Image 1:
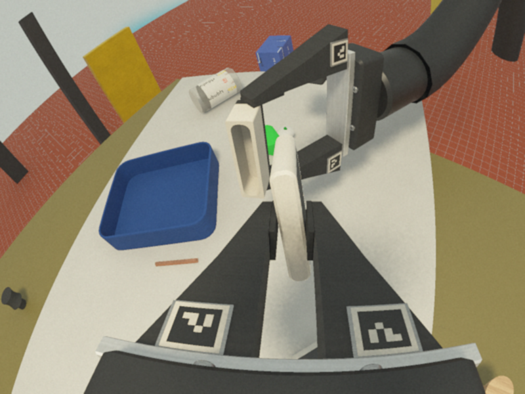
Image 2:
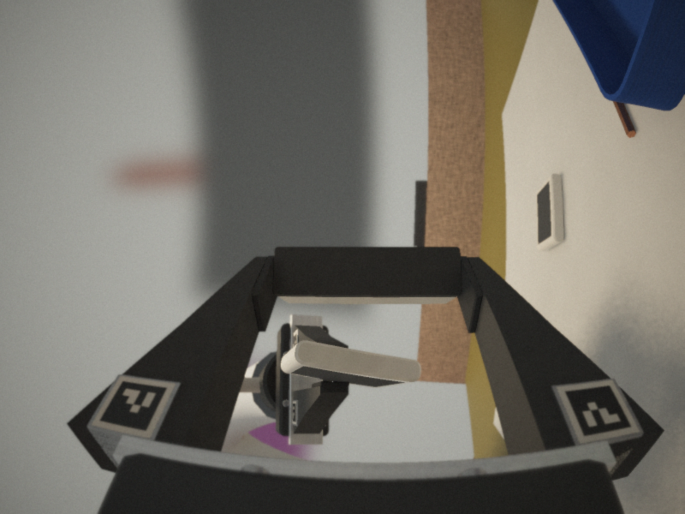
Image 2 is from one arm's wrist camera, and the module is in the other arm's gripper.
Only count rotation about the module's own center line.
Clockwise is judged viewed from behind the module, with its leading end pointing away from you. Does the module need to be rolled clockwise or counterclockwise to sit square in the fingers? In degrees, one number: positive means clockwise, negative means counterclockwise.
9
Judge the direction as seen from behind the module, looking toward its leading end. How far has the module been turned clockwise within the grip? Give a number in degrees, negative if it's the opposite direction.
-9
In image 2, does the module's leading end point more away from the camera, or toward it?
Toward
